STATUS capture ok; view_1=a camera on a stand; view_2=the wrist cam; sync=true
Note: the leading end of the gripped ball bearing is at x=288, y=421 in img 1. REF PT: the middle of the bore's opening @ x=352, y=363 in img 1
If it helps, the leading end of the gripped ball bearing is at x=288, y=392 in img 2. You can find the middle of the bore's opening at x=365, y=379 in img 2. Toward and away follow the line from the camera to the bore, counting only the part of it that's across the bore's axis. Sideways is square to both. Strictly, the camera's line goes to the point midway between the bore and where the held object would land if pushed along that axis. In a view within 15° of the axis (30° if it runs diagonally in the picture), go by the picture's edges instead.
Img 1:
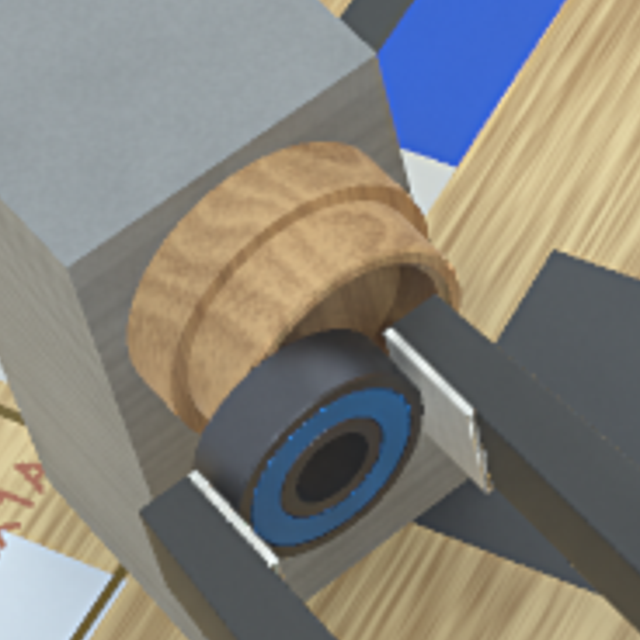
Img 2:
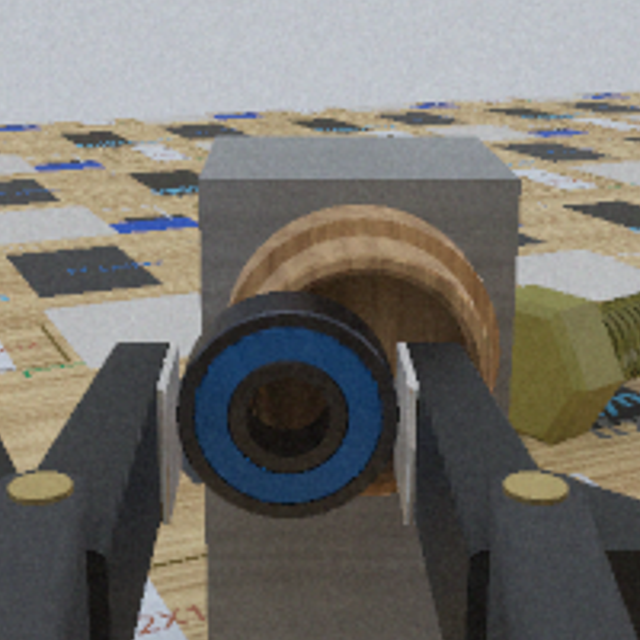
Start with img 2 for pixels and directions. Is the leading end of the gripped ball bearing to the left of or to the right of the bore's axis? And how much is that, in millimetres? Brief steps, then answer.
Leading end at x=288, y=392, bore at x=365, y=379
Gap along the axis ≈ 0.2 mm
Pushed straight in, it lands at x=288, y=391
Its miss has a component of 78.6 px to the left
Scale that way ≈ 9.15 px/mm
Offset = 78.6 / 9.15 = 8.6 mm
Final answer: left, 8.6 mm
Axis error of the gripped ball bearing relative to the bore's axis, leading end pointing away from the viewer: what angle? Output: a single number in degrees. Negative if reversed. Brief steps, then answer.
Leading end at x=288, y=392
10 mm back along its center line: x=288, y=426
If it were straight, that would be at x=288, y=426
The difference has a component of 0.0 px toward the viewer
At about 9.21 px/mm, that's 0.0 / 9.21 = 0.0 mm
Its back end leans asin(0.0 / 10) = 0° that way
Final answer: 0
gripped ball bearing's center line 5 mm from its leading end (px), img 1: x=317, y=452
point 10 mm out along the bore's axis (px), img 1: x=411, y=423
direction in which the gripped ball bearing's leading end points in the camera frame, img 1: [-0.67, -0.50, 0.55]
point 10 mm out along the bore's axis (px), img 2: x=371, y=413
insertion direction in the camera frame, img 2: [0.00, -0.27, 0.96]
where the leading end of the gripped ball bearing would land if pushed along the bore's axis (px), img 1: x=287, y=420
